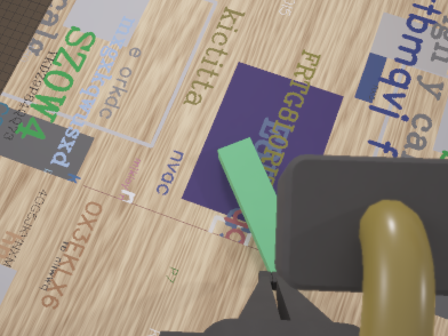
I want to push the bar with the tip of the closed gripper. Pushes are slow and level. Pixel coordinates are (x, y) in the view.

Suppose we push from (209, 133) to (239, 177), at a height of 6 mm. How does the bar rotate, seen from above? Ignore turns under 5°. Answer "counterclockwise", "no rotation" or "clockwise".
no rotation
